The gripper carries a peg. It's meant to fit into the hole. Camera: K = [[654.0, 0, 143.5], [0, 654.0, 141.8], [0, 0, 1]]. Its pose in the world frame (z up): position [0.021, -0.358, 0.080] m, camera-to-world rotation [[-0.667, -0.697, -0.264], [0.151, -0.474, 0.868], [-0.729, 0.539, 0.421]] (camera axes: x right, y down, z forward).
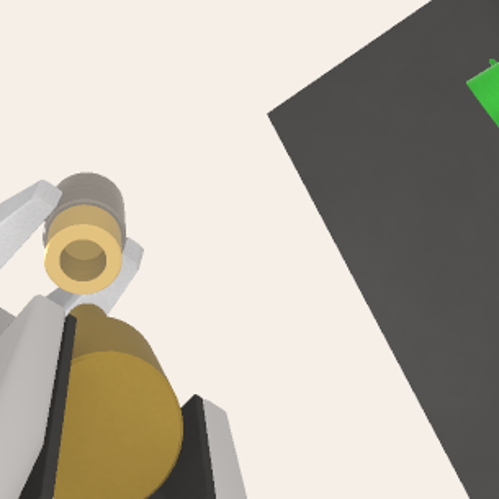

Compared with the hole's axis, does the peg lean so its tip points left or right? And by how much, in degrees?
Left, 3°
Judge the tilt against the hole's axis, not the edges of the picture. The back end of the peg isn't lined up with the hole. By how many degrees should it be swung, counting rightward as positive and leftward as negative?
-3°
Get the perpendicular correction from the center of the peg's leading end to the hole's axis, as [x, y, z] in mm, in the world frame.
[1.9, -0.2, 0.6]
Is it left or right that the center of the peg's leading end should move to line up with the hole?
Left
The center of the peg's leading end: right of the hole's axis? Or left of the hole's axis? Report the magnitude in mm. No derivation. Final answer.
Right, 1.8 mm
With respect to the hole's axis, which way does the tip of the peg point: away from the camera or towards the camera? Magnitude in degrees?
Away, 21°
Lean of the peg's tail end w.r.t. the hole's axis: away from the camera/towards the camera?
Towards
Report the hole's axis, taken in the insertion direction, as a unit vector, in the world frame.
[0.00, 0.96, 0.28]
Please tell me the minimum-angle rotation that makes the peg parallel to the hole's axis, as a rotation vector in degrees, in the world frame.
[-17, 3, -12]
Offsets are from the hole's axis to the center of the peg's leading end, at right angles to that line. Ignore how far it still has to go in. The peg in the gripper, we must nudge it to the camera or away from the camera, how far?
To the camera, 0.9 mm.
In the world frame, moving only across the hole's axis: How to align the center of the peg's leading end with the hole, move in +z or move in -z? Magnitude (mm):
+z, 0.6 mm
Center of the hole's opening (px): x=83, y=260
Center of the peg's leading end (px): x=86, y=325
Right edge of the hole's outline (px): x=106, y=261
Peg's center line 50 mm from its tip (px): x=99, y=403
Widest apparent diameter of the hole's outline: 47 px
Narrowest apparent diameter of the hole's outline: 42 px
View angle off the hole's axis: 28°
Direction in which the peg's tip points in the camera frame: [-0.13, 0.05, 0.99]
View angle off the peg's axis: 13°
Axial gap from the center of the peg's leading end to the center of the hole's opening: 28.4 mm
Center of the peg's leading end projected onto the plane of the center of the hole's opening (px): x=89, y=264
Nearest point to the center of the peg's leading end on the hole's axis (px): x=78, y=321
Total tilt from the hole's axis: 21°
